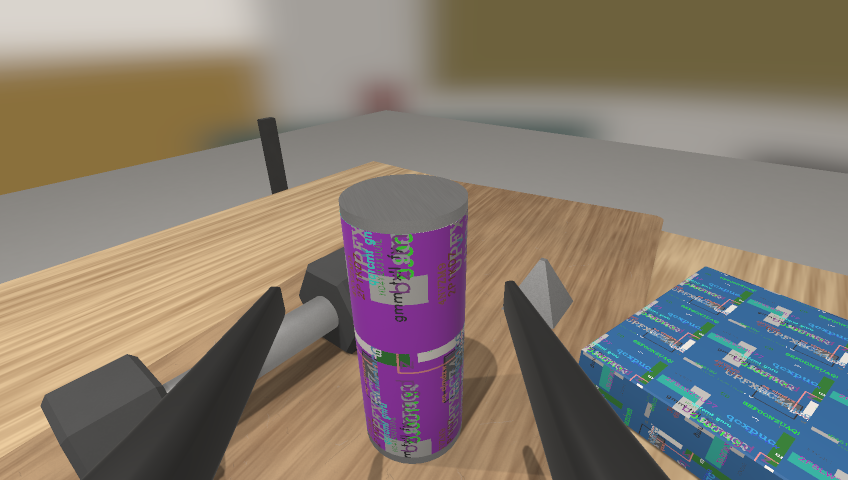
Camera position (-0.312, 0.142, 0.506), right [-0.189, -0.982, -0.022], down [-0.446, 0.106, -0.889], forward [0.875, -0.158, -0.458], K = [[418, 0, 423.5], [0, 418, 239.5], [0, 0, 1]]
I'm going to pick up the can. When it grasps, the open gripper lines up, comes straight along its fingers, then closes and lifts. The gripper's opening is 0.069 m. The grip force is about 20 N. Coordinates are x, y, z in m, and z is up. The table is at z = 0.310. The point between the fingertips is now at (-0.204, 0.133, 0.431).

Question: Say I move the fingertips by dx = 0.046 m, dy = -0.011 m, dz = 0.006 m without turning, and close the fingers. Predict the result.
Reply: It's held firmly, and lifts cleanly.

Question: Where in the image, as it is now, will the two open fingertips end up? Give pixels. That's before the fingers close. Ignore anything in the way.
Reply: (321, 219) and (490, 215)

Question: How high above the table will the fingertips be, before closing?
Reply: 0.126 m

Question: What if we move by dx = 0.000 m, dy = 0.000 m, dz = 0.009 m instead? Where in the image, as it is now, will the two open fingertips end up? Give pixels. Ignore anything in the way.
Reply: (277, 273) and (506, 268)

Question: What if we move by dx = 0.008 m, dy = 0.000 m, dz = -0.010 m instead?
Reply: (290, 310) and (493, 305)

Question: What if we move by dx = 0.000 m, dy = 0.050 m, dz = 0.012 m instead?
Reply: (91, 288) and (336, 282)

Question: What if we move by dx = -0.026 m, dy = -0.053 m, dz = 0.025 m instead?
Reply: (473, 249) and (748, 242)
